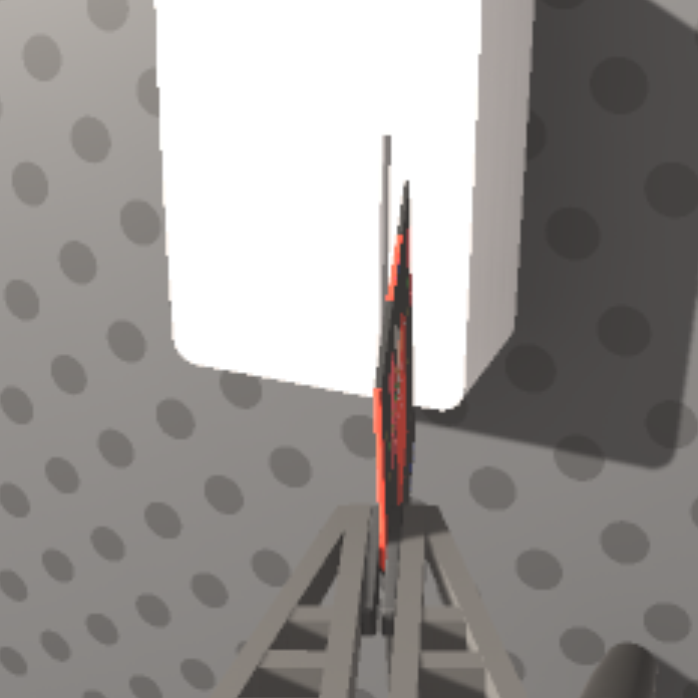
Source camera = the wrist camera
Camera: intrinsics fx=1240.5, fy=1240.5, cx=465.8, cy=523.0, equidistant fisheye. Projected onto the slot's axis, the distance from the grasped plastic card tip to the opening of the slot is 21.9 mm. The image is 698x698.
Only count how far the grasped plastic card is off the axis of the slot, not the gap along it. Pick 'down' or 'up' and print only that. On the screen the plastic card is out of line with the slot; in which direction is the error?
down
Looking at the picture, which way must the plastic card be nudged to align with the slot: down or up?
Up
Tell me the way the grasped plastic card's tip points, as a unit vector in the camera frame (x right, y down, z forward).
[0.00, -0.55, 0.84]
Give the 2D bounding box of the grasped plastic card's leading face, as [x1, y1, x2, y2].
[404, 187, 414, 428]
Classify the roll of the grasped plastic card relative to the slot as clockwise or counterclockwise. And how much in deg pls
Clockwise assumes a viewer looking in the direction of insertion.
Counterclockwise, 2.3°
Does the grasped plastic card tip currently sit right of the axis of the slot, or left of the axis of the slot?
Right
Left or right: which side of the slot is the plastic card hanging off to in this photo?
right
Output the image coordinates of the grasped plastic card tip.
[409, 312]
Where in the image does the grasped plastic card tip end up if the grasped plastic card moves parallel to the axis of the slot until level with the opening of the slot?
[447, 274]
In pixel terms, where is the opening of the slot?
[384, 260]
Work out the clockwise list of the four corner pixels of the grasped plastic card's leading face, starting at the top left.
[404, 187], [409, 187], [414, 428], [410, 428]
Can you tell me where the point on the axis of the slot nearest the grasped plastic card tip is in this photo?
[343, 296]
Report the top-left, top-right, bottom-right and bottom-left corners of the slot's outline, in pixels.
[383, 140], [389, 141], [386, 371], [380, 370]
